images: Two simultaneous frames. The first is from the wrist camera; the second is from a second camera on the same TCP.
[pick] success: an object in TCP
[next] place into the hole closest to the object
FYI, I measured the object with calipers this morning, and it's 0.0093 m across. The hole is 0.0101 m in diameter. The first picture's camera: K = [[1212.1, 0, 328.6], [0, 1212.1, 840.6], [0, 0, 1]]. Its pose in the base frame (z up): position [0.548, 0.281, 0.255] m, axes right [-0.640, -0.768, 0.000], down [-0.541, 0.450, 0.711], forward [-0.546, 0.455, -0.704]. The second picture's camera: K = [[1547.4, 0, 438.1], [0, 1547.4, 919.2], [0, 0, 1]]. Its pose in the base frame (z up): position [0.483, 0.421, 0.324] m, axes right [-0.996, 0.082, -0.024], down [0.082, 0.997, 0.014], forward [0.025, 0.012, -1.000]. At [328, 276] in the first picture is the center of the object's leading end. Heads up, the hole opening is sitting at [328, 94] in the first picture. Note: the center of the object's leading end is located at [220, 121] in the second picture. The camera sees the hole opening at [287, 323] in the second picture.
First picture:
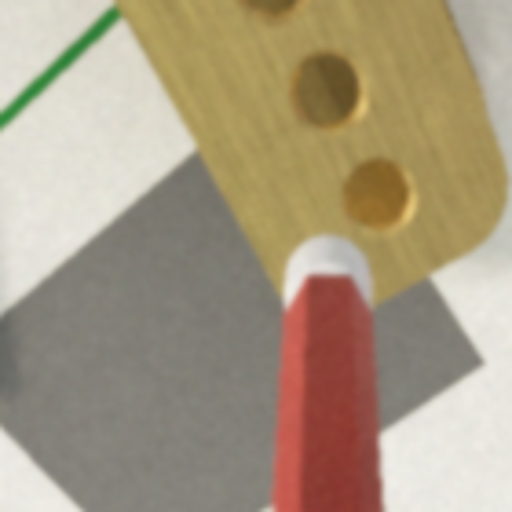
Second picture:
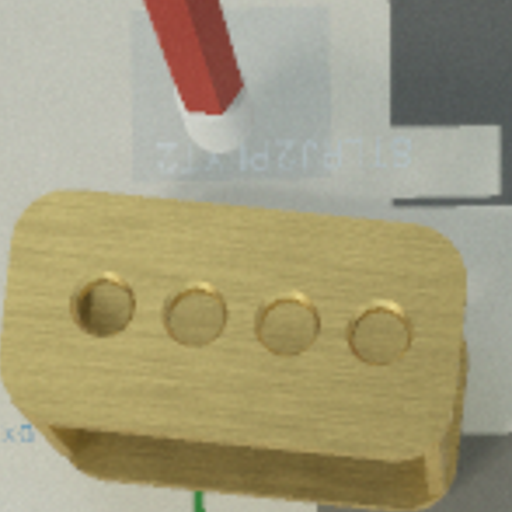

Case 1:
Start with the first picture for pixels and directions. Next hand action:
It's lined up and straight, so push it straight in.
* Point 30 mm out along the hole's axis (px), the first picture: [328, 155]
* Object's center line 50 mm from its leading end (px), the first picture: [328, 508]
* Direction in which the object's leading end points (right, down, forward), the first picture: [0.00, -0.71, 0.71]
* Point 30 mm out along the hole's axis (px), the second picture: [264, 254]
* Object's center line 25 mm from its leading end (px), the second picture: [186, 15]
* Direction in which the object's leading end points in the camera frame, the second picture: [0.02, -0.01, 1.00]
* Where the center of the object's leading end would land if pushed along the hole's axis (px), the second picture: [287, 323]
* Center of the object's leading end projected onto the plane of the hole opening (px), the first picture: [328, 94]
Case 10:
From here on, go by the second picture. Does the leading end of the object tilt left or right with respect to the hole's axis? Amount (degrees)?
0°
